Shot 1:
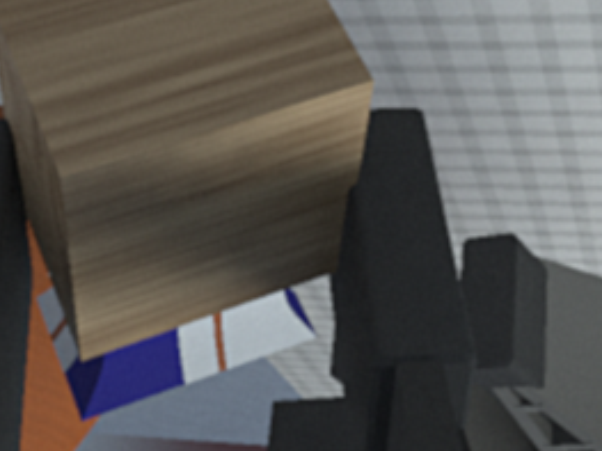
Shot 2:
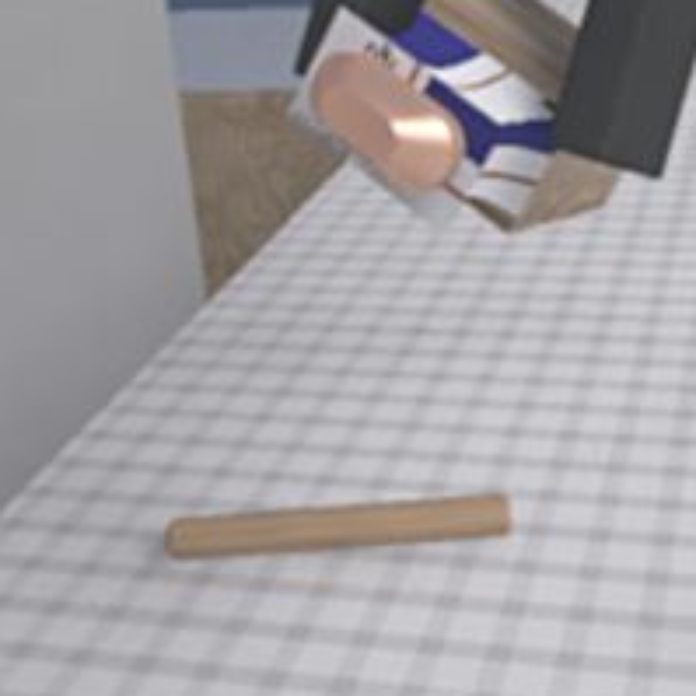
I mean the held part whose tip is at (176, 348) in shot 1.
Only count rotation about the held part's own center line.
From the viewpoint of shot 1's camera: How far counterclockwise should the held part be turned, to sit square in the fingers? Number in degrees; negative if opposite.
-19
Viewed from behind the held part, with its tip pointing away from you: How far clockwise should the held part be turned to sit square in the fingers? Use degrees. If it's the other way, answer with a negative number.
19
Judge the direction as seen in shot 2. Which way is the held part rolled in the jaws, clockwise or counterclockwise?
Clockwise
